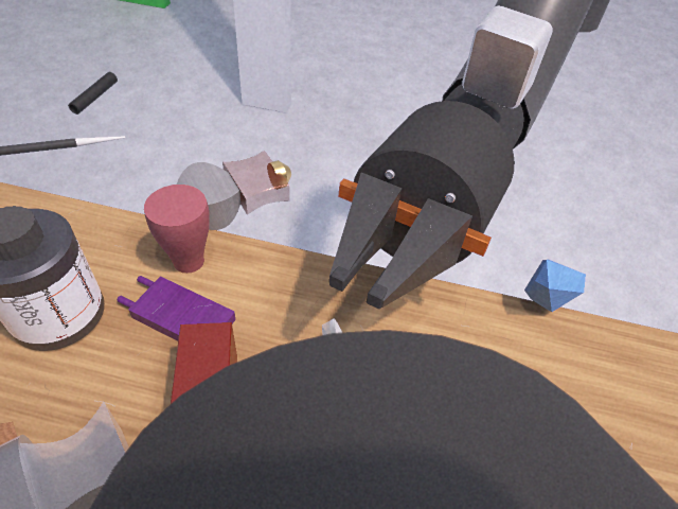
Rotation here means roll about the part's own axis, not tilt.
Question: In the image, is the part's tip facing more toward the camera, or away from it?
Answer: Away

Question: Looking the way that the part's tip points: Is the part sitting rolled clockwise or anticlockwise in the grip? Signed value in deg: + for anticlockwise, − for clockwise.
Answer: +31
